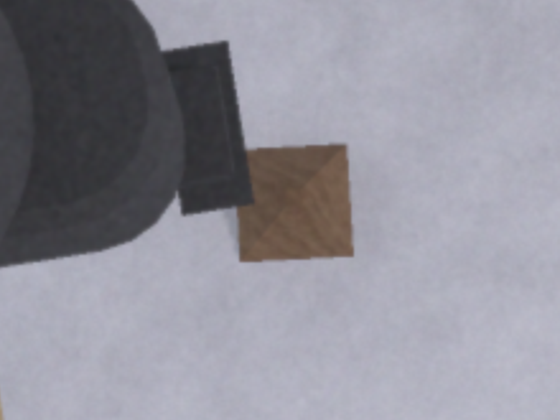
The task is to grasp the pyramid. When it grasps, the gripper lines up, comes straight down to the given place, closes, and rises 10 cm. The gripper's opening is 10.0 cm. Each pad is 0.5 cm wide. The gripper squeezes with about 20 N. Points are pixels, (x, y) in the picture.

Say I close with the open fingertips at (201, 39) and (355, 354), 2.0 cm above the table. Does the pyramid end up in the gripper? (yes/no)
no
